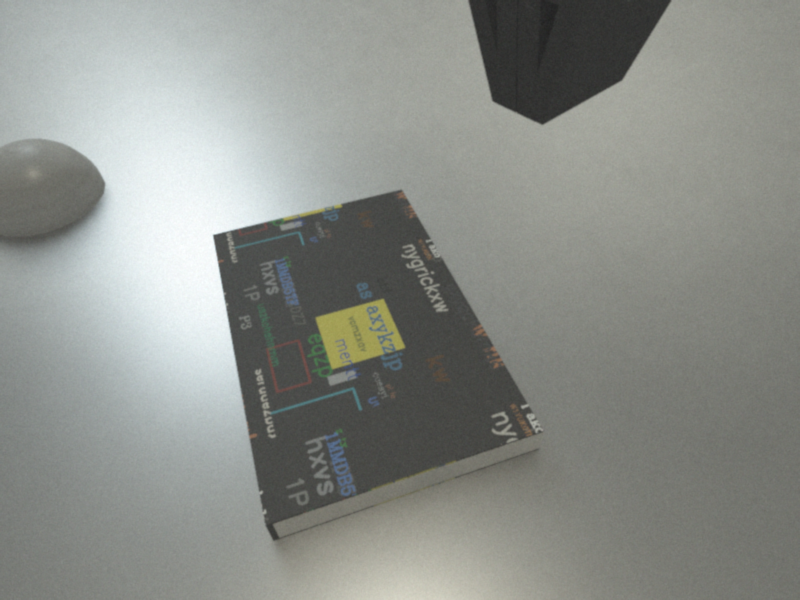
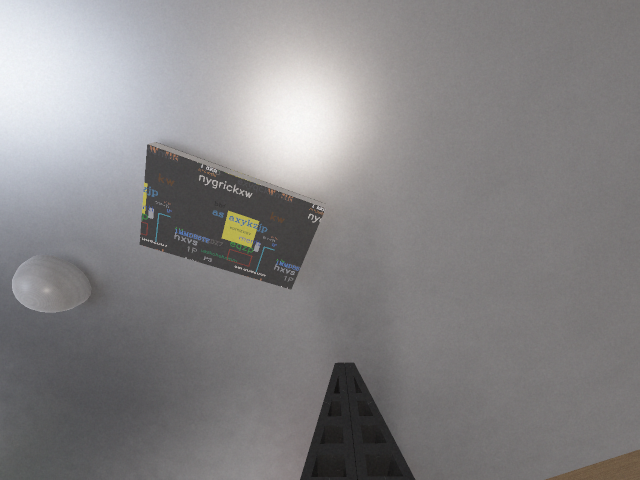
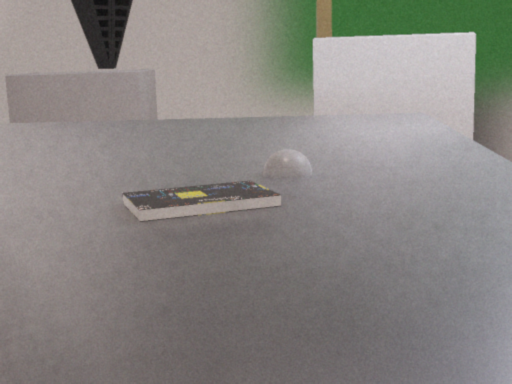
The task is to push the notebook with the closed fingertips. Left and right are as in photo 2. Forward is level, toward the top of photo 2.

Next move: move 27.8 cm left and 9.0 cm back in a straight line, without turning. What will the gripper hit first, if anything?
Nothing
